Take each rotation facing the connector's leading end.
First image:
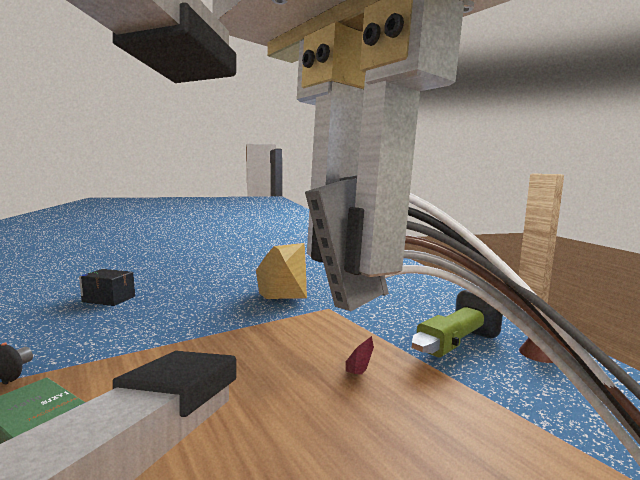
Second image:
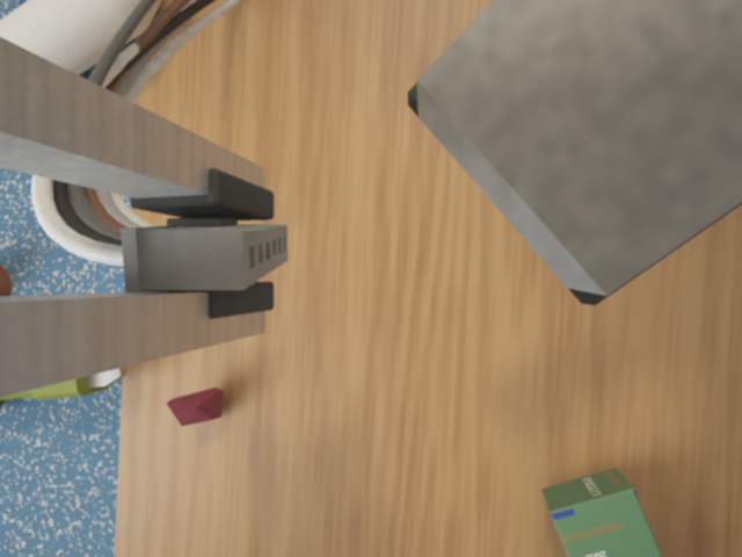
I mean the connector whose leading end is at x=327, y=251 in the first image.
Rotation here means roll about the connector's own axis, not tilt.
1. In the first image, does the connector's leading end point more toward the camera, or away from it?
Toward
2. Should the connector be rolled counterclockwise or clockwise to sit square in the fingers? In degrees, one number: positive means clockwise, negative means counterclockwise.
8.2
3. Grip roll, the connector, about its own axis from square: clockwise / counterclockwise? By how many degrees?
Counterclockwise, 8.2°
